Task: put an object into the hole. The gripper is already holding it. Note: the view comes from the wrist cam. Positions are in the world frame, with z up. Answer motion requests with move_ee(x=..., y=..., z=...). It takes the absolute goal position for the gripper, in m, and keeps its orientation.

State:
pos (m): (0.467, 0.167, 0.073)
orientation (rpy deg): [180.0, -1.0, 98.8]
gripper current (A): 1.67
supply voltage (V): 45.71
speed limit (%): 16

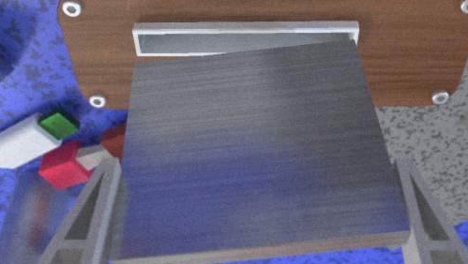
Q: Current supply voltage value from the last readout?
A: 45.71 V
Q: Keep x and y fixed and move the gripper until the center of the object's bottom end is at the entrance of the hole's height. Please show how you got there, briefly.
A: Now at (0.467, 0.167, 0.073)
Move by (0.000, 0.000, -0.011)
x: 0.467 + 0.000 = 0.467
y: 0.167 + 0.000 = 0.167
z: 0.073 - 0.011 = 0.062
So: move_ee(x=0.467, y=0.167, z=0.062)
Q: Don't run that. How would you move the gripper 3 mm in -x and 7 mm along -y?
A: move_ee(x=0.464, y=0.160, z=0.073)
